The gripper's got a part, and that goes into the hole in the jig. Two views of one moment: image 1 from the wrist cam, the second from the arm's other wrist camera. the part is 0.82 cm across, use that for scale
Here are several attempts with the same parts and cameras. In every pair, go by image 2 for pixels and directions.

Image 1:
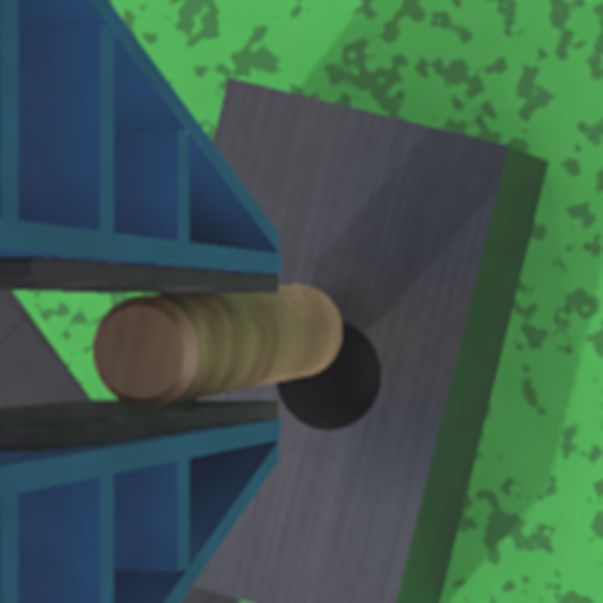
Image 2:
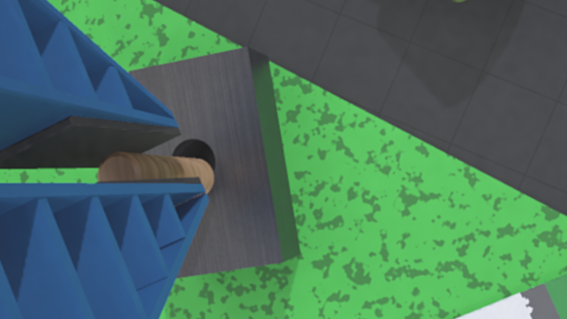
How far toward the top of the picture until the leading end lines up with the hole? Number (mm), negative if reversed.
3
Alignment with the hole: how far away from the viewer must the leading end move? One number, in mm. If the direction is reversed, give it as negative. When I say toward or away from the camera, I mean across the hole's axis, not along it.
2

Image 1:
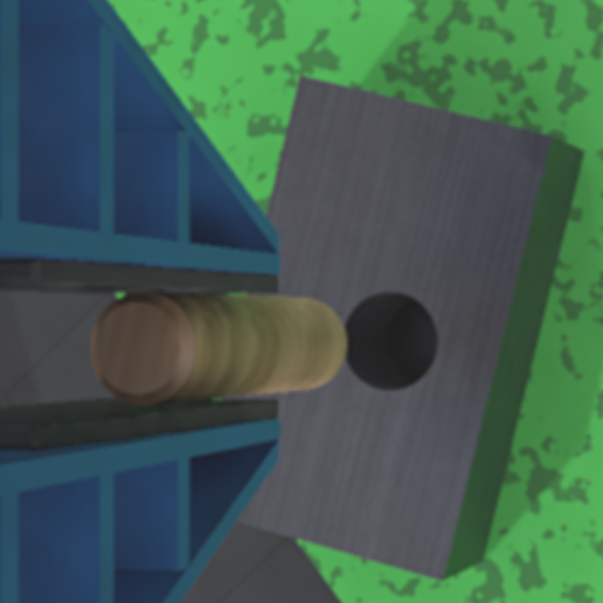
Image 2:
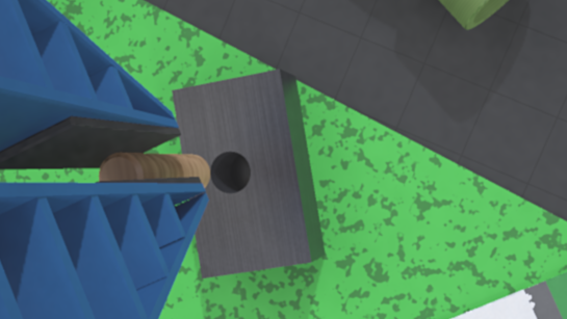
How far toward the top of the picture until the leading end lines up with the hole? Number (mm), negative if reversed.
0
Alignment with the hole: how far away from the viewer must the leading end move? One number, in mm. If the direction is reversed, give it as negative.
0

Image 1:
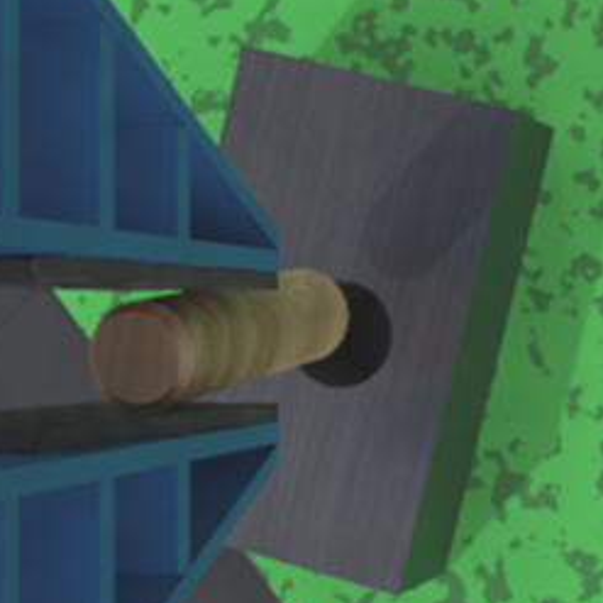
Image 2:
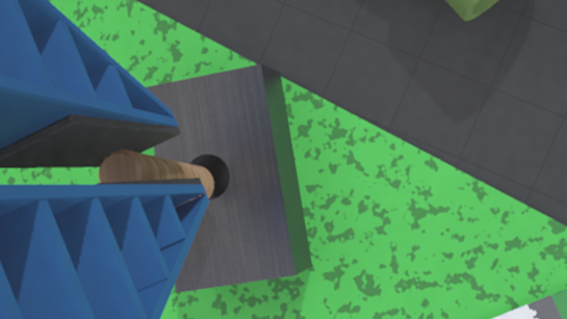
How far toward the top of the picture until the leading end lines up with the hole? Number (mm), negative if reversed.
2
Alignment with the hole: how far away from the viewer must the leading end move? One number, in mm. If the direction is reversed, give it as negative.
1

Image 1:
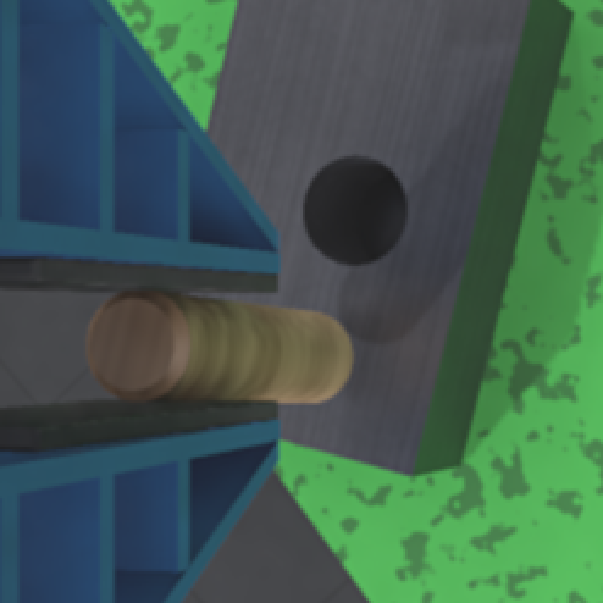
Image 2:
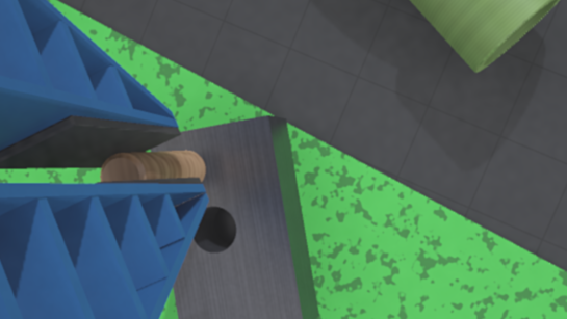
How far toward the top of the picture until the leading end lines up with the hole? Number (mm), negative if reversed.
-14
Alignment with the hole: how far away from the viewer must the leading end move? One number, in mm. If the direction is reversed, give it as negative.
-2
